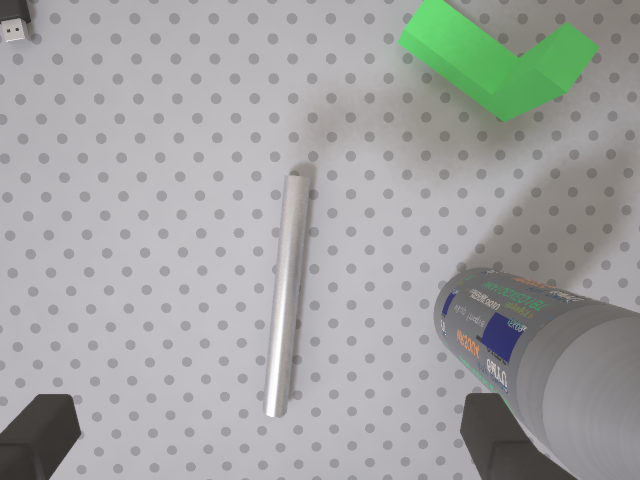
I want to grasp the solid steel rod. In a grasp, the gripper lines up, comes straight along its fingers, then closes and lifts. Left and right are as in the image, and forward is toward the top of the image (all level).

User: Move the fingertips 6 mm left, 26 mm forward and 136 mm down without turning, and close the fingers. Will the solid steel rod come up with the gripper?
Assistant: No.

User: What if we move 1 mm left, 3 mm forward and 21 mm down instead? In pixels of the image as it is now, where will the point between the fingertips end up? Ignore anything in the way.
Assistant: [274, 369]

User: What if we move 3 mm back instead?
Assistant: [272, 426]

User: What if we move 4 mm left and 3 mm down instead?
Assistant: [260, 407]

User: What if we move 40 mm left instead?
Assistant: [117, 415]

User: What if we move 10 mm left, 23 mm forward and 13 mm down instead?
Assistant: [243, 314]

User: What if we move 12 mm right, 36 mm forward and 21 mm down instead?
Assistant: [316, 266]

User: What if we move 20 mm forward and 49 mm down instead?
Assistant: [284, 298]
